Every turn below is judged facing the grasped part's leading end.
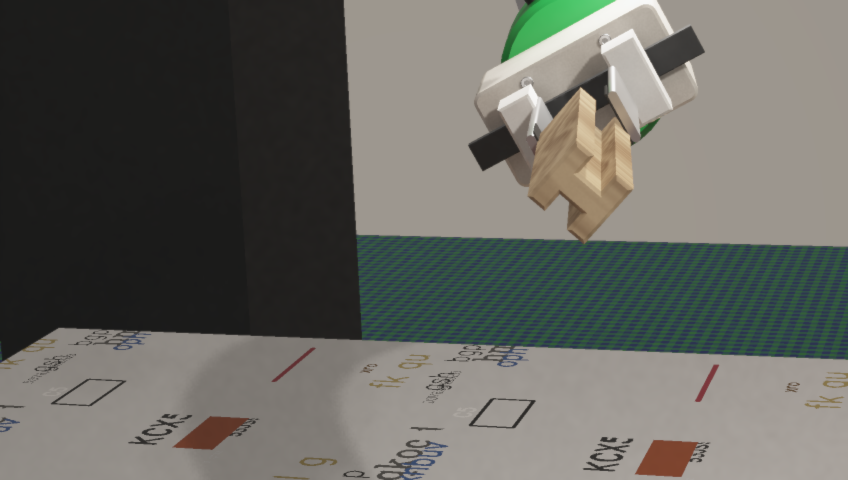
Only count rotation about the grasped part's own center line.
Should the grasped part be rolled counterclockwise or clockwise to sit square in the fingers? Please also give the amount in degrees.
clockwise, 20.6°
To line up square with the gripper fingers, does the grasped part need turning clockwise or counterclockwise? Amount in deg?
clockwise, 20.6°
